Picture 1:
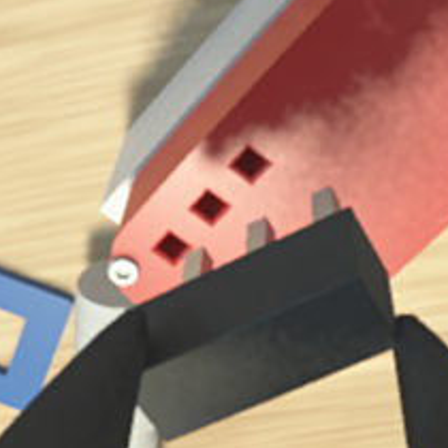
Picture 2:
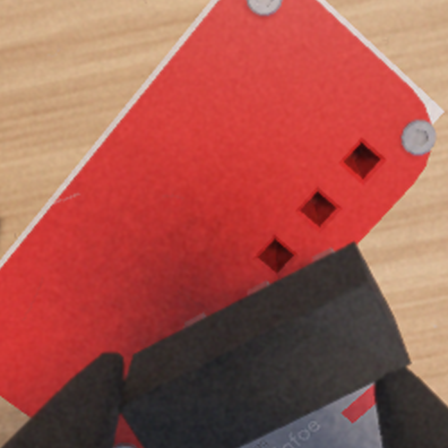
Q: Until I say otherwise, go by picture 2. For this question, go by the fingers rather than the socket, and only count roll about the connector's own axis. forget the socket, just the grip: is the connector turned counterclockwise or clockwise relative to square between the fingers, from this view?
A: counterclockwise
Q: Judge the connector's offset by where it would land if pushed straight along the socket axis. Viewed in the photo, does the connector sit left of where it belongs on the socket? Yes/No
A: Yes
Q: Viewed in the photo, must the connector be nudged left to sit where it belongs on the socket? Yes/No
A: No
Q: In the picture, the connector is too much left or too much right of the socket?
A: Too much left
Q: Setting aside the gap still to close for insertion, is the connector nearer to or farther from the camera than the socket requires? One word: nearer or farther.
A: farther
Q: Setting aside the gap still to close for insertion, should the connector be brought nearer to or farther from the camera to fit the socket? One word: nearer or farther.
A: nearer
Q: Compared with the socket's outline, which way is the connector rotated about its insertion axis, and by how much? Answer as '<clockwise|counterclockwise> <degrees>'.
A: clockwise 21
